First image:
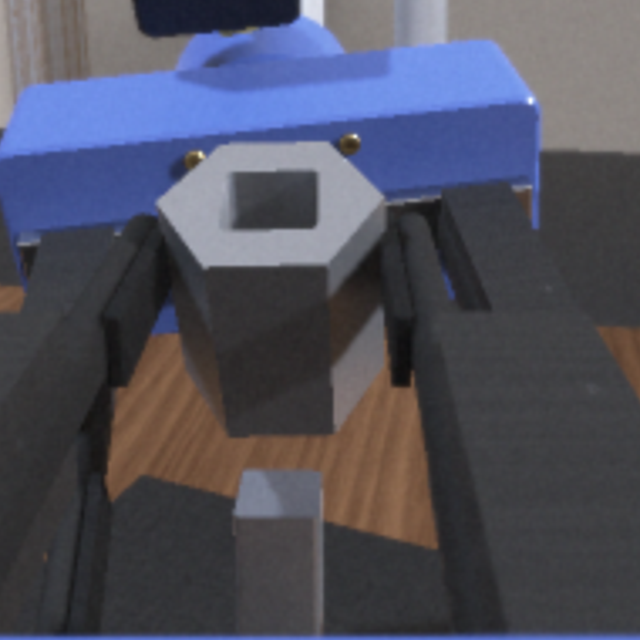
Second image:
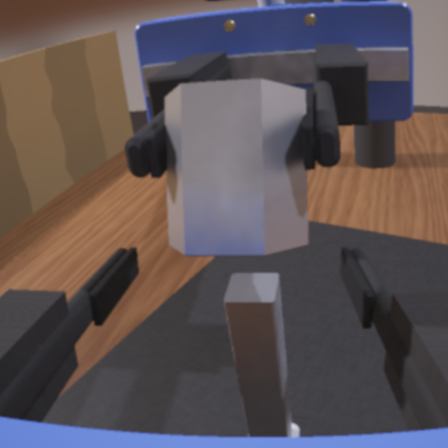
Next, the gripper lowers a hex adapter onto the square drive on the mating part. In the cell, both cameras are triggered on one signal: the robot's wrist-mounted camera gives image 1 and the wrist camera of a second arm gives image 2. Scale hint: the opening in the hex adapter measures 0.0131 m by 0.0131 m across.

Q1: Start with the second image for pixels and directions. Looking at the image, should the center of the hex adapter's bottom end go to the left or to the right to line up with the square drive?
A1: right

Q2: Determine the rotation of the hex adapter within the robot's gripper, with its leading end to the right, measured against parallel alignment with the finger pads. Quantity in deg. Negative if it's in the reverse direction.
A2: -2

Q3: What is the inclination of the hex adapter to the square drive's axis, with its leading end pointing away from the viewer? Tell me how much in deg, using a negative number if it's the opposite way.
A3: -21

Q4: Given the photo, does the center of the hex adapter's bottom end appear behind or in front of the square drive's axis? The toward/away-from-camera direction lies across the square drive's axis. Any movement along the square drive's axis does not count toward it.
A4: in front
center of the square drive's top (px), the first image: (279, 492)
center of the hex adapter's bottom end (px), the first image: (284, 368)
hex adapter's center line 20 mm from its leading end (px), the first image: (276, 274)
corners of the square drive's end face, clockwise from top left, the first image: (243, 469), (322, 470), (318, 517), (233, 516)
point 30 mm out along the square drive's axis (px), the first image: (276, 312)
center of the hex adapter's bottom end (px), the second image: (236, 245)
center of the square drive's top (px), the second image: (252, 287)
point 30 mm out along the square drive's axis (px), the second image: (238, 176)
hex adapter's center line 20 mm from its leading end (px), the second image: (234, 154)
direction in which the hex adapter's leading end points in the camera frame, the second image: [0.02, 0.99, 0.15]
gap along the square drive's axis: 17 mm
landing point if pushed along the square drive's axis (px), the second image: (245, 307)
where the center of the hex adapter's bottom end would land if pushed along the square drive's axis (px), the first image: (286, 463)
